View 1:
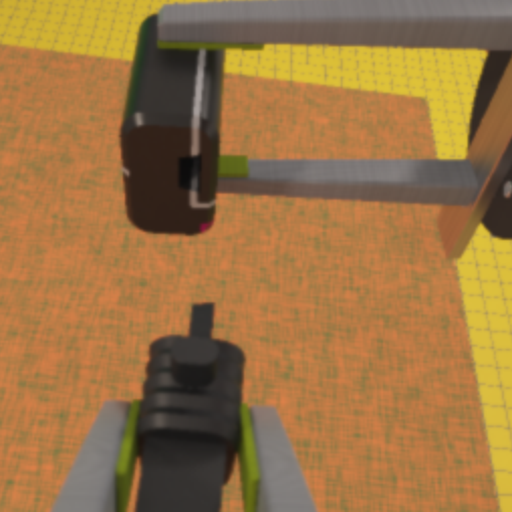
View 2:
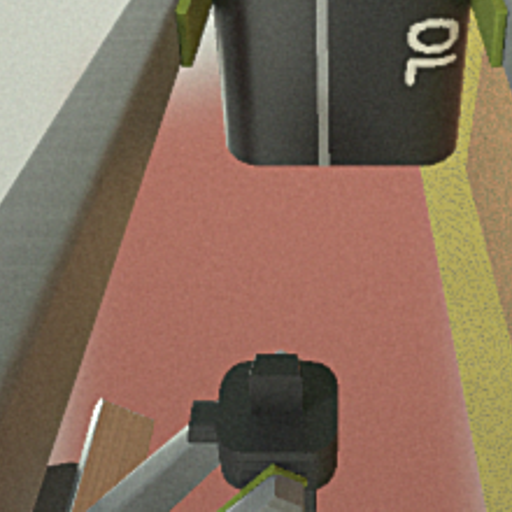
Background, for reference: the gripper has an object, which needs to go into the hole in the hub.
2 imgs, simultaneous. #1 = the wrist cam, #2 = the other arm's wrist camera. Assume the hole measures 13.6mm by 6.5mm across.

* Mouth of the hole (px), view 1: (189, 173)
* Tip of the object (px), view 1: (203, 317)
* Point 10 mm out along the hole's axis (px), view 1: (187, 198)
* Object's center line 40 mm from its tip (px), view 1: (183, 479)
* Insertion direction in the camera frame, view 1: [0.07, -0.86, 0.50]
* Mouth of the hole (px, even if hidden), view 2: (318, 143)
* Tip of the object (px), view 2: (275, 364)
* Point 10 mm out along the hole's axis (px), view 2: (318, 181)
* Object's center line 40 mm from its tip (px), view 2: (281, 456)
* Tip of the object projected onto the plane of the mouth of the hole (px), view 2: (262, 169)
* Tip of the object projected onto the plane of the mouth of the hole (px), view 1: (214, 145)
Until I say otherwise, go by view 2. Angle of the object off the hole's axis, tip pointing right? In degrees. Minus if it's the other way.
1
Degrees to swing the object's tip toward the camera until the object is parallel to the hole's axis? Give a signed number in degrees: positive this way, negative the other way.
-2
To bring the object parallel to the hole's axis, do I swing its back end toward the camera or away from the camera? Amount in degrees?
Toward, 2°
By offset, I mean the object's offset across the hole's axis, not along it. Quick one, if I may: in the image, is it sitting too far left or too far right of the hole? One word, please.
left
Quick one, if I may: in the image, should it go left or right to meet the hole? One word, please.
right
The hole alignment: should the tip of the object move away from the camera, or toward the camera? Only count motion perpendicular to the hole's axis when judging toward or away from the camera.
Away
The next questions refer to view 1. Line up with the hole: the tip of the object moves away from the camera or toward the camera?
Away
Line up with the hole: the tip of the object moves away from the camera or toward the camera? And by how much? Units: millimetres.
Away, 10.2 mm
